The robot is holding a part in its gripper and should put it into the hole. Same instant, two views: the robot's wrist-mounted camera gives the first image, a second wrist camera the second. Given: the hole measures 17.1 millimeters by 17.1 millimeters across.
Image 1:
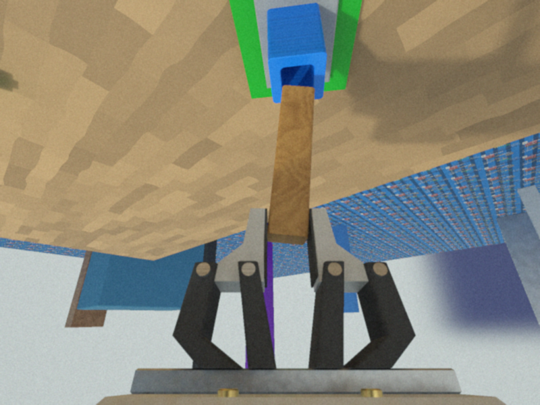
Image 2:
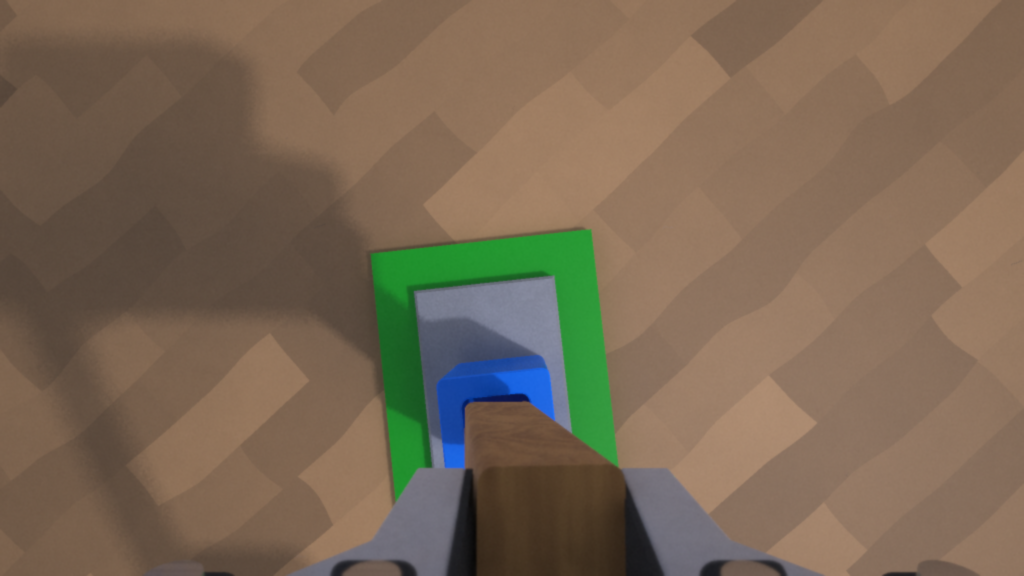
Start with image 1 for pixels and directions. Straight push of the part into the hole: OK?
No. Tilt the part's back end 7° to the right and 3° nearer to the camera, pivoting on its leading end. Turn it 6° anticlockwise, as seen from its back end. Shift the part 0.9 mm to the right and 0.7 mm nearer to the camera. Then push it straight in.
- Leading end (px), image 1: (297, 98)
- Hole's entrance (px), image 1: (297, 80)
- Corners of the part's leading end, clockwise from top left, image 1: (282, 84), (315, 87), (310, 110), (281, 107)
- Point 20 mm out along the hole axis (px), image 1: (300, 109)
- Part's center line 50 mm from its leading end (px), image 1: (290, 187)
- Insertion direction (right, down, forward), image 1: [-0.02, -0.91, 0.42]
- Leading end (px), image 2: (499, 437)
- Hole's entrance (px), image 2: (498, 430)
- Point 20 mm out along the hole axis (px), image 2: (494, 450)
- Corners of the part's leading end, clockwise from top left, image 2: (464, 402), (533, 401), (534, 472), (464, 473)
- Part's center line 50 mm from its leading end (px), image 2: (525, 489)
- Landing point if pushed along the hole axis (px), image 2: (501, 427)
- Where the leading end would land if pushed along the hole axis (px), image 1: (296, 82)
